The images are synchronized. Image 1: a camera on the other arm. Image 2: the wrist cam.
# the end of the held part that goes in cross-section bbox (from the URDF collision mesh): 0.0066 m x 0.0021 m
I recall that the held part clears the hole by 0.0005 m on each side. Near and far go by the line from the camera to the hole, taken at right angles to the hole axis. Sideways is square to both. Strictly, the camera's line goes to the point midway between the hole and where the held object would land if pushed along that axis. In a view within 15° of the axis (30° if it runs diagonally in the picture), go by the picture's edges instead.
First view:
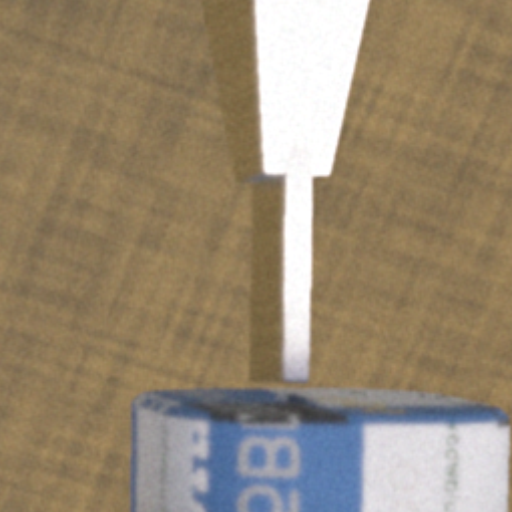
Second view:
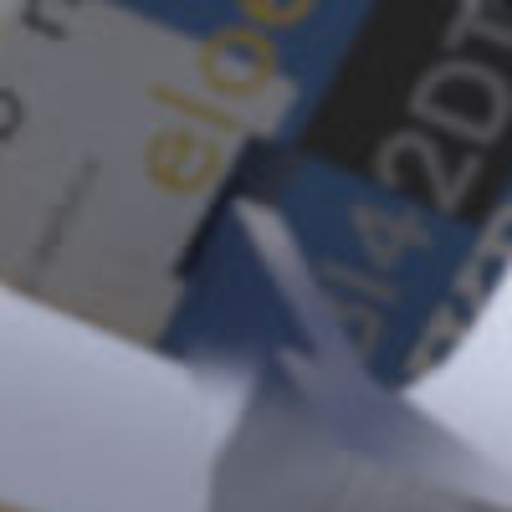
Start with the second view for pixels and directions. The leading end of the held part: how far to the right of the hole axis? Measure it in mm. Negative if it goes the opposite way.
-0.9
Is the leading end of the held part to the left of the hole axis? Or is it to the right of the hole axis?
Left
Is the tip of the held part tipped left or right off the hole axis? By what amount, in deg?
Right, 4 degrees
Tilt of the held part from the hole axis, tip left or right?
Right
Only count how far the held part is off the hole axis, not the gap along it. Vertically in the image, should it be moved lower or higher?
Higher
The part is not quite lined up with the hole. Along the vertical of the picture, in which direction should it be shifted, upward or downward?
Upward
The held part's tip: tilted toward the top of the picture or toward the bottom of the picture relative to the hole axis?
Up
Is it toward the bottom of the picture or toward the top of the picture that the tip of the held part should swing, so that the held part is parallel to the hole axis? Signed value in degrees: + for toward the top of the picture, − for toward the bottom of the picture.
-5
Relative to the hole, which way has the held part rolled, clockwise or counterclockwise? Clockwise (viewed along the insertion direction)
Counterclockwise
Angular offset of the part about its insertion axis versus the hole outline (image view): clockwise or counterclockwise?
counterclockwise
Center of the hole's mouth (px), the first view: (288, 397)
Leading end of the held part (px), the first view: (277, 382)
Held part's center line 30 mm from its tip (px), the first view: (283, 34)
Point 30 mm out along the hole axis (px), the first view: (295, 35)
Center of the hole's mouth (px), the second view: (237, 216)
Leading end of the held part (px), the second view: (219, 266)
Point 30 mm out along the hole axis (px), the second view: (466, 452)
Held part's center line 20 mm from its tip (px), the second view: (317, 457)
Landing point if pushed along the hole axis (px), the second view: (212, 259)
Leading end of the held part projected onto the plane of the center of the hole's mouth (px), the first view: (277, 394)
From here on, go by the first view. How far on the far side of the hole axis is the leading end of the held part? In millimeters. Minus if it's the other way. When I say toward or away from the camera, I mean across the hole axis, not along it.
+2.1
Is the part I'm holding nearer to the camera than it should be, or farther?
It's farther than it should be.
